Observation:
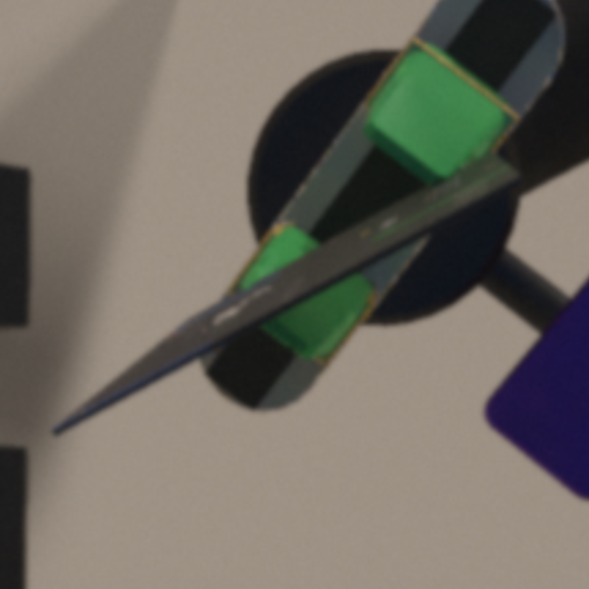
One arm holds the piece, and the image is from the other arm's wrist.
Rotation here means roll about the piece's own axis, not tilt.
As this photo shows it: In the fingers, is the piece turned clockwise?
Yes

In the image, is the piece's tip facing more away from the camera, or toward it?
Toward
